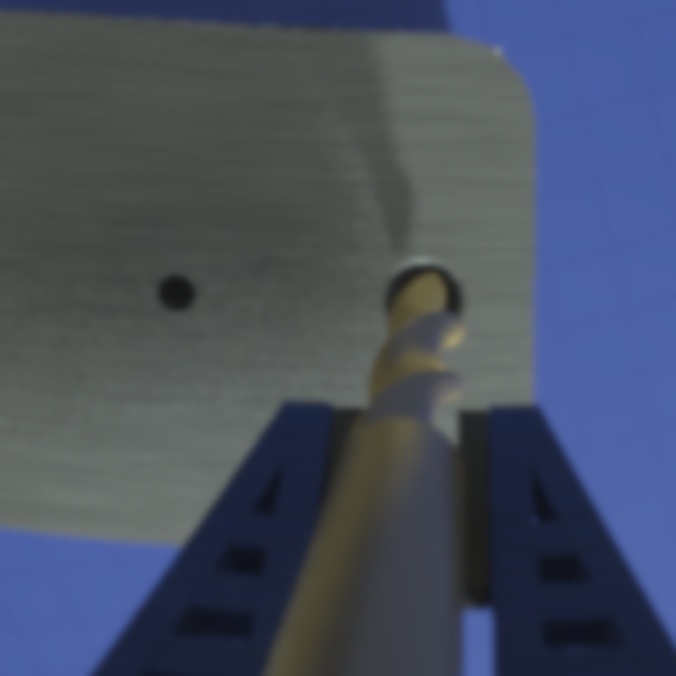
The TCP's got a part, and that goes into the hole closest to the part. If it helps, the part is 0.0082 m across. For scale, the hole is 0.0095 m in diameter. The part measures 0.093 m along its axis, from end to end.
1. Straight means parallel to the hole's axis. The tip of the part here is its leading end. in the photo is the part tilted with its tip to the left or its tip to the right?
right
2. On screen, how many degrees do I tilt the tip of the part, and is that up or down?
4°, down
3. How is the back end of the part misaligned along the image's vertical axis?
Tilted down
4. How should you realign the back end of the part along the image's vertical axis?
Tilt it up
